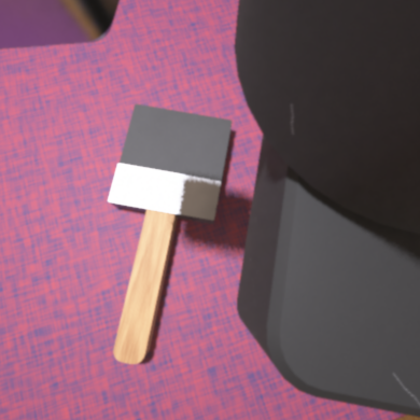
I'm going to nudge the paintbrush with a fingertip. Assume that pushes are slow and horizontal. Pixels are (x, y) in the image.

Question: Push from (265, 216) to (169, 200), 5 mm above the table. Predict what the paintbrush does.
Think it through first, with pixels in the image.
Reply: In the image, it goes mostly left.
The center of mass is at (165, 198).
The push's line passes through the center of mass.
Pushing left, through the center of mass, slides it with almost no turn.
Answer: It slides along with almost no turn.
